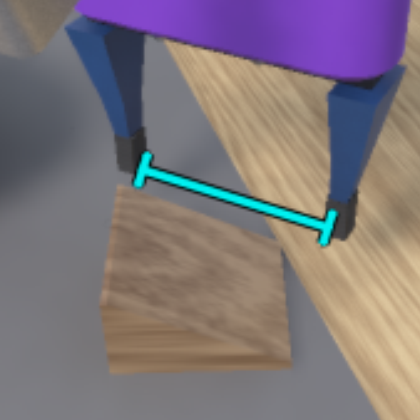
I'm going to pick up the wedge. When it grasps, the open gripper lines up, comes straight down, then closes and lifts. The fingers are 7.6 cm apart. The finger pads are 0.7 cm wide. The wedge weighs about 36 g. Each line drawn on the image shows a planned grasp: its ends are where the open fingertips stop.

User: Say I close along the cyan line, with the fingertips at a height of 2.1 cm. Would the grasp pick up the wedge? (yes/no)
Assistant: no
